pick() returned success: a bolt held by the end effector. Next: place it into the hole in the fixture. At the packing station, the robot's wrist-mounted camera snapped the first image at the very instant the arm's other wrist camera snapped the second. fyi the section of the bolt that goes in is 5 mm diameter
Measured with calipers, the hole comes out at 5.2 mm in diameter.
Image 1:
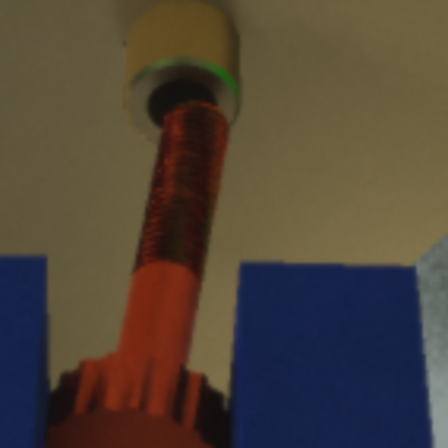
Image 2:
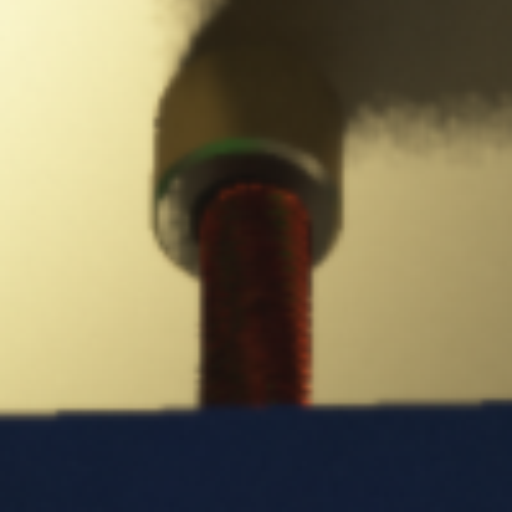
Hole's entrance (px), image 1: x=181, y=106
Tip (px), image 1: x=196, y=125
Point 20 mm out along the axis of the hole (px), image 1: x=179, y=299
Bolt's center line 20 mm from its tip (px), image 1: x=159, y=319
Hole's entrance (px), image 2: x=246, y=221
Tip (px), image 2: x=256, y=221
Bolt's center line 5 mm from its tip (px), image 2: x=255, y=306
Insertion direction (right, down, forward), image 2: [0.04, -0.78, 0.63]
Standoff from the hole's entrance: 1.4 mm
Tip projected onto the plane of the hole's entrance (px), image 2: x=256, y=201
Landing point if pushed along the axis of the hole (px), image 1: x=196, y=112
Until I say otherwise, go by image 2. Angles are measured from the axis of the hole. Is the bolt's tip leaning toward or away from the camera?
It's leaning toward the camera.
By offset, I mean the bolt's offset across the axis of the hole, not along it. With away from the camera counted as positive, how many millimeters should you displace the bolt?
1.2 mm
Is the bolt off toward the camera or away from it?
toward
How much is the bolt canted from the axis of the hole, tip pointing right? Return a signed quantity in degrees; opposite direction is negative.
-1
